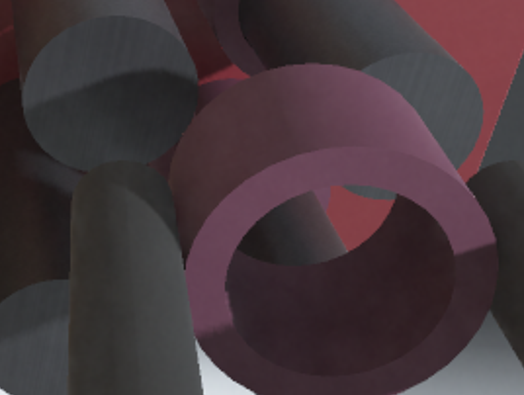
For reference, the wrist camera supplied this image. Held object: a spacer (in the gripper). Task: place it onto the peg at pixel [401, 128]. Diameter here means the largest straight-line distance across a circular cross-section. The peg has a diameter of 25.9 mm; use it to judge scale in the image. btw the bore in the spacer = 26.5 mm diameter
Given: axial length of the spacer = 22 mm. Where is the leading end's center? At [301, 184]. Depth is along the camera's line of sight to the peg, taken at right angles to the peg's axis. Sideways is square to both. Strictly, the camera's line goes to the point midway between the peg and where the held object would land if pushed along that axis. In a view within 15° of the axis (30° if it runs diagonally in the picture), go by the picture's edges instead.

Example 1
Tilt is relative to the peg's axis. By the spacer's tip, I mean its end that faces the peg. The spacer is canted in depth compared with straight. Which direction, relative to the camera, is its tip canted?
Away from the camera
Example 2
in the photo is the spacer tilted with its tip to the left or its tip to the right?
right
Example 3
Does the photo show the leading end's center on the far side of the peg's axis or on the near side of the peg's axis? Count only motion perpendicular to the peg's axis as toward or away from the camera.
near side
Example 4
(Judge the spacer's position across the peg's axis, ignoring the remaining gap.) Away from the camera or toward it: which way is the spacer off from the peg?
toward
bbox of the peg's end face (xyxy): [320, 52, 483, 199]
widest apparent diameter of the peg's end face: 172 px
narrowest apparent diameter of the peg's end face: 137 px
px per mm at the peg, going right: 6.7
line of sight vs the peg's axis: 38°
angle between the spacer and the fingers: 0°
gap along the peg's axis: 15.9 mm
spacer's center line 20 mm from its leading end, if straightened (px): [353, 278]
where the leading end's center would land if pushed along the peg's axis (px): [268, 125]
